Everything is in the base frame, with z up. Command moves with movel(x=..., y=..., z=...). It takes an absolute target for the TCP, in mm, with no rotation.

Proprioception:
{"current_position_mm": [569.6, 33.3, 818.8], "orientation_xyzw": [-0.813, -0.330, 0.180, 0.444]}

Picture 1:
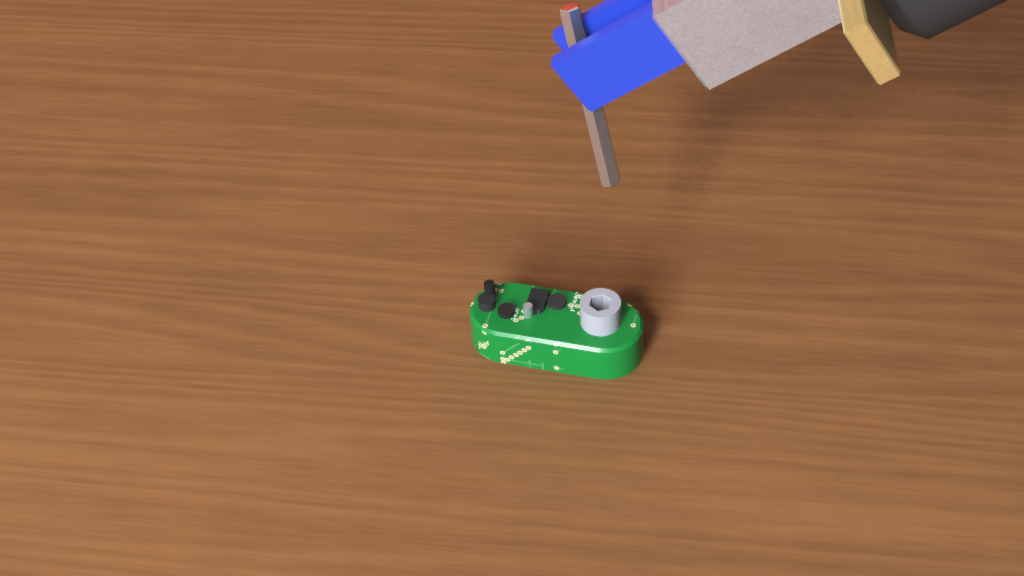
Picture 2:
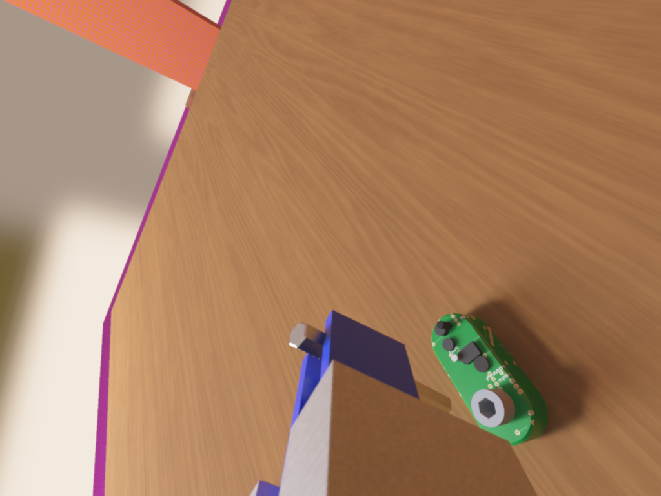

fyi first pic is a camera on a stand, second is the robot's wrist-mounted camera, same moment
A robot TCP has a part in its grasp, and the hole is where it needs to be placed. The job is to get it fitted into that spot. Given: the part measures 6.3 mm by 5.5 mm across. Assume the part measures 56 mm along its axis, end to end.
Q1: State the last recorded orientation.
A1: [-0.813, -0.330, 0.180, 0.444]

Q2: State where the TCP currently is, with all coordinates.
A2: [569.6, 33.3, 818.8]

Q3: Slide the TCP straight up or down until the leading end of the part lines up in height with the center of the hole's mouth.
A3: movel(x=569.6, y=33.3, z=777.3)

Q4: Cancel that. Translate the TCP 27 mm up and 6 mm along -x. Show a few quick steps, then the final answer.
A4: Now at [569.6, 33.3, 818.8]
Move by [-6.0, 0.0, 27.0]
x: 569.6 - 6.0 = 563.6
y: 33.3 + 0.0 = 33.3
z: 818.8 + 27.0 = 845.8
So: movel(x=563.6, y=33.3, z=845.8)
